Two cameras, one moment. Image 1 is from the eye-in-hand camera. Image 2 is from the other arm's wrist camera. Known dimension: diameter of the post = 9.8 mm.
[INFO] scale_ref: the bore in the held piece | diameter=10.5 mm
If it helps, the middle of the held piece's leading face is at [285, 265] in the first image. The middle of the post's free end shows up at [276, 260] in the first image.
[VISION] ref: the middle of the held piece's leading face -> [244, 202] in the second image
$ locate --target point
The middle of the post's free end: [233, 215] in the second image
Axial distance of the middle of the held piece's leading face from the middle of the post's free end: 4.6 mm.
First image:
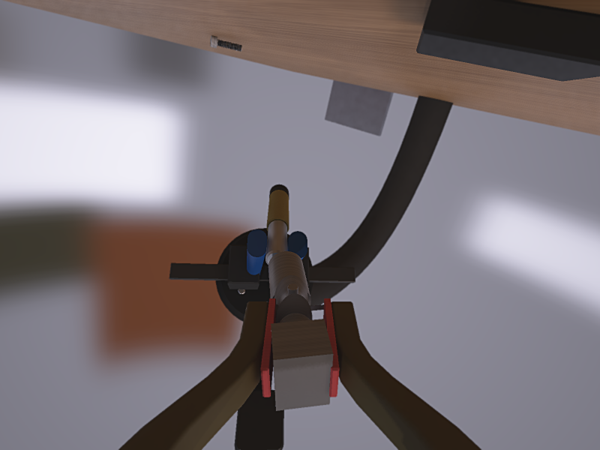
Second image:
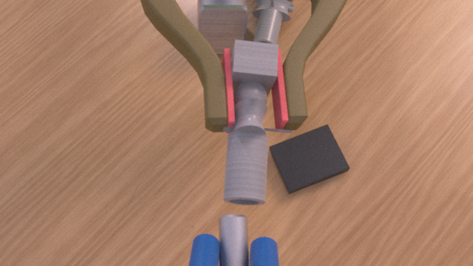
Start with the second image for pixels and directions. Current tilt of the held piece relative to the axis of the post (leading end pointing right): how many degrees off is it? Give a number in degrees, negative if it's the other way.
-5

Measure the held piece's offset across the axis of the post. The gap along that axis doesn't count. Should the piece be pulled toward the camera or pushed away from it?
pulled

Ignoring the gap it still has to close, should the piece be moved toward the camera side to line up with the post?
Yes

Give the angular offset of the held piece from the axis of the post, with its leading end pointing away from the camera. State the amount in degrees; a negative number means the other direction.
-2
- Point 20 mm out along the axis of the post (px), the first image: [275, 290]
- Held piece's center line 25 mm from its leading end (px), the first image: [291, 305]
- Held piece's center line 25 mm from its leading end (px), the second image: [248, 133]
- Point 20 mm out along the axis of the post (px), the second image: [231, 158]
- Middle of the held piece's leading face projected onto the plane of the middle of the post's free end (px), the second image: [244, 215]
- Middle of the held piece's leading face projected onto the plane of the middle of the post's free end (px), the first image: [285, 259]
